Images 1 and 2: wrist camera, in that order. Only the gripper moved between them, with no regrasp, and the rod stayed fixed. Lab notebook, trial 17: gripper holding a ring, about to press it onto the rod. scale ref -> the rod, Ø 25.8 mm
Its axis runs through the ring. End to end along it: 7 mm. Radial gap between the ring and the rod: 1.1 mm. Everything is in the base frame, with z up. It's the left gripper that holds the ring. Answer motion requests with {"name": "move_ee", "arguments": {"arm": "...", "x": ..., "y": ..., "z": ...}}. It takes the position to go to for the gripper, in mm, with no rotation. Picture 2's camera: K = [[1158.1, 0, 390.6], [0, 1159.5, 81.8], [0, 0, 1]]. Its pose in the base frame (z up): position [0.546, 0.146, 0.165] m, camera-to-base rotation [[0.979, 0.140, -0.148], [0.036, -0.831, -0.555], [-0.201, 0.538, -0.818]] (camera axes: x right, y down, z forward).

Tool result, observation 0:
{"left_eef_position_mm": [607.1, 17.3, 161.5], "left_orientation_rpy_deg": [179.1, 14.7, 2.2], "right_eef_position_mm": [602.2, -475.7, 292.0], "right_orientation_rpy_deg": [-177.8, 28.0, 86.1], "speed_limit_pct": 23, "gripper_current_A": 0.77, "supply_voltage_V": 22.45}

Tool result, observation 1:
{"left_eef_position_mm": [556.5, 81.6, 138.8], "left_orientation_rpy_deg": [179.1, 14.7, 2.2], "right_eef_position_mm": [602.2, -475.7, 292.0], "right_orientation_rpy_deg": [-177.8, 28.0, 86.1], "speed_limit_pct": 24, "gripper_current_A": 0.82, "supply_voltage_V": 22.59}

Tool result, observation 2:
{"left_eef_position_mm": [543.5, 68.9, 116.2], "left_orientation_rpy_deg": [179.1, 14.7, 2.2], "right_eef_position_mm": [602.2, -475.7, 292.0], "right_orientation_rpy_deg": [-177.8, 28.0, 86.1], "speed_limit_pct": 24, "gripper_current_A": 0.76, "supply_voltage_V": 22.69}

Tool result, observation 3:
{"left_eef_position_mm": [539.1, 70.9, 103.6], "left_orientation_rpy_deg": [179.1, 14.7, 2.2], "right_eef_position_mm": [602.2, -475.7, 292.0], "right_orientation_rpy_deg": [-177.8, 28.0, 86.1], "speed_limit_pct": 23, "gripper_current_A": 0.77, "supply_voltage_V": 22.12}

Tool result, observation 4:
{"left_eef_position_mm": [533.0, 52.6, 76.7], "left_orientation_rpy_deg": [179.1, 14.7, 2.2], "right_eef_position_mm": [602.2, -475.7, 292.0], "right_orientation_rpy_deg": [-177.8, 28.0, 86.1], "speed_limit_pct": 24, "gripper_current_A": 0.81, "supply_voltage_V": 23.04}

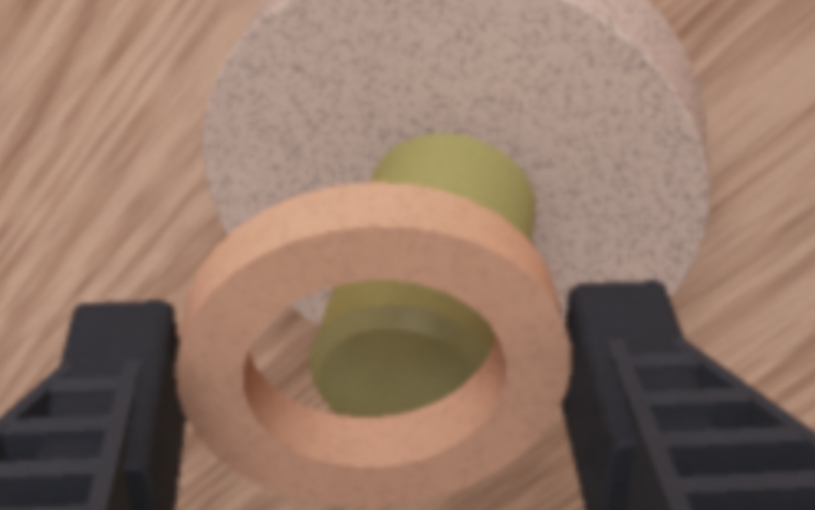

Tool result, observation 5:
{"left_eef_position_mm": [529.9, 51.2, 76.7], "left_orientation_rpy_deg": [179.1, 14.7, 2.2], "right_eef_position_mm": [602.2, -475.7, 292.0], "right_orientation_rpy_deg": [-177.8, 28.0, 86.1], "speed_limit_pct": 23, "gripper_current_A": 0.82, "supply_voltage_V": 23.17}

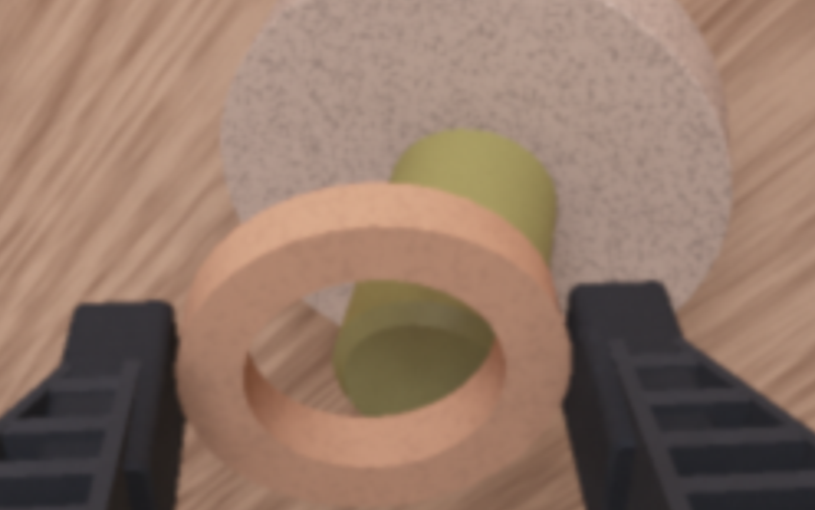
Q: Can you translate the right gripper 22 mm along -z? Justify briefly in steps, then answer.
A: Now at [602.2, -475.7, 292.0]
Move by [0.0, 0.0, -22.0]
x: 602.2 + 0.0 = 602.2
y: -475.7 + 0.0 = -475.7
z: 292.0 - 22.0 = 270.0
So: {"name": "move_ee", "arguments": {"arm": "right", "x": 602.2, "y": -475.7, "z": 270.0}}
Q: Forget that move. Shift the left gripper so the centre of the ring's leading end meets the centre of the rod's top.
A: {"name": "move_ee", "arguments": {"arm": "left", "x": 535.7, "y": 33.8, "z": 68.0}}
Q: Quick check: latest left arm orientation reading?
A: [179.1, 14.7, 2.2]
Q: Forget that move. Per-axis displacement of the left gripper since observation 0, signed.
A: [-77.2, 33.9, -84.8]
